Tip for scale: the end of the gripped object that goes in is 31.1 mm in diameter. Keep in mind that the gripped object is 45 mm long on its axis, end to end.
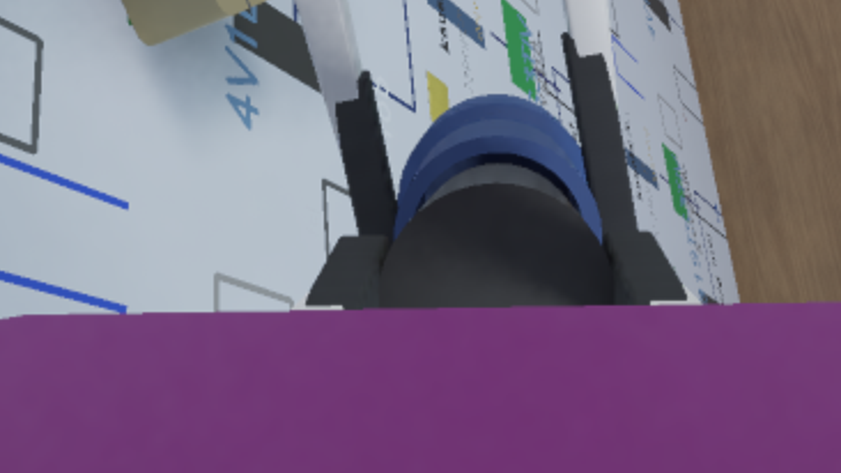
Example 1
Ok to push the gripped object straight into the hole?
Yes. It's lined up and straight, so slide it straight in.
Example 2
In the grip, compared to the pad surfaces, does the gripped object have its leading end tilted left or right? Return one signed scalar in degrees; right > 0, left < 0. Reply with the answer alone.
0
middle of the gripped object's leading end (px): (498, 246)
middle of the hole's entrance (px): (498, 239)
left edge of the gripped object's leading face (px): (414, 246)
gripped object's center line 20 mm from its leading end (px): (497, 267)
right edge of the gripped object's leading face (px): (581, 246)
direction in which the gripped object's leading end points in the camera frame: [-0.01, -0.05, 1.00]
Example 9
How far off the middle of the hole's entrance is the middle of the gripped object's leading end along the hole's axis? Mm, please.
Hard to tell from nearly end-on: about 0 to 18 mm. A side view would settle it.
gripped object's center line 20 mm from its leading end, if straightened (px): (498, 267)
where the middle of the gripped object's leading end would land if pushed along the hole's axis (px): (498, 240)
